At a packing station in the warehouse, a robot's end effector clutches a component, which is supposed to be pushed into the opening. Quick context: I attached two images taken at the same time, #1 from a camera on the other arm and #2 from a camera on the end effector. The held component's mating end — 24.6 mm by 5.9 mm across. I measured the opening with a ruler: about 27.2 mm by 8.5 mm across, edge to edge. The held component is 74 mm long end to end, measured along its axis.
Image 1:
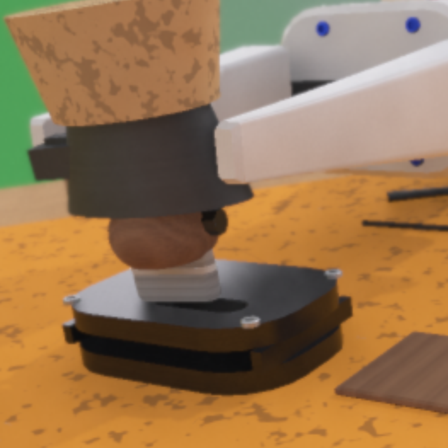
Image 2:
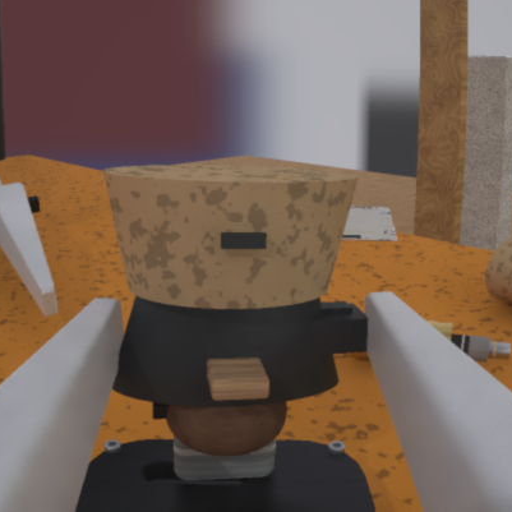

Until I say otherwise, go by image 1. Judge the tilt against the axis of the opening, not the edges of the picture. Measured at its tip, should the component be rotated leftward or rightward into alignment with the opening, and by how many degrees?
Leftward, 4°

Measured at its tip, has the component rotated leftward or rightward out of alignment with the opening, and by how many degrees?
Rightward, 4°

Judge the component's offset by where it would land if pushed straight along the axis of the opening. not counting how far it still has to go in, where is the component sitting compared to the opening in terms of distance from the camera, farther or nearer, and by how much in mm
farther, 5.2 mm

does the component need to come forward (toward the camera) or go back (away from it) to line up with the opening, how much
forward, 5.2 mm

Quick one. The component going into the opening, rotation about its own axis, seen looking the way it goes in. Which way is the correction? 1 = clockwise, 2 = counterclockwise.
1

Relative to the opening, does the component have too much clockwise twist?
No.

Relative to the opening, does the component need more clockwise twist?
Yes.

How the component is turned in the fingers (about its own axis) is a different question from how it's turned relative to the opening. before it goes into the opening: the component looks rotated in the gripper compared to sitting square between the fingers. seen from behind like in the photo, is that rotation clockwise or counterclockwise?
counterclockwise

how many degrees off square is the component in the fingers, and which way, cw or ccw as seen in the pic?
8° ccw

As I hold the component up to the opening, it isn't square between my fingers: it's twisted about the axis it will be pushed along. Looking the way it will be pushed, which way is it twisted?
Counterclockwise

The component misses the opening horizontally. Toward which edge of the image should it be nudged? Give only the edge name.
right

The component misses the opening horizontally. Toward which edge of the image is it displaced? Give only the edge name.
left

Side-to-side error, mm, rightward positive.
-4.8 mm

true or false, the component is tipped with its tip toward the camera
false

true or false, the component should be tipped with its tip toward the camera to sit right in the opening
true

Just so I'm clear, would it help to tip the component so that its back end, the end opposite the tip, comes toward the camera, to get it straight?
No
